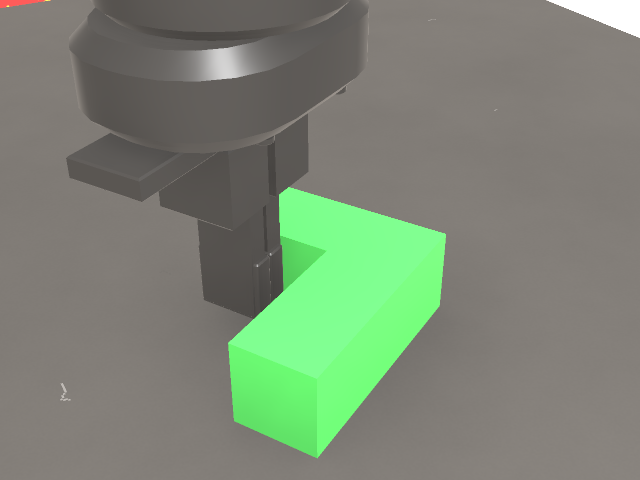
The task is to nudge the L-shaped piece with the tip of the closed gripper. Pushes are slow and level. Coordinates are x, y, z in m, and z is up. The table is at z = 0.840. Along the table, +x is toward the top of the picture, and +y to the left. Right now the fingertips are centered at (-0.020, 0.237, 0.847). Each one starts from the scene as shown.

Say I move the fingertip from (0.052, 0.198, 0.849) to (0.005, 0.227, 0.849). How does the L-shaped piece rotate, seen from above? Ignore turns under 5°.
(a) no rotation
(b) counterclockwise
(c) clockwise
b

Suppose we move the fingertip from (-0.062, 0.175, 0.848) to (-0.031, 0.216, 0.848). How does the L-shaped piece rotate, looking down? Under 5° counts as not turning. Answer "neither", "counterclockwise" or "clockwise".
clockwise

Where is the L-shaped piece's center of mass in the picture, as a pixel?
(330, 297)
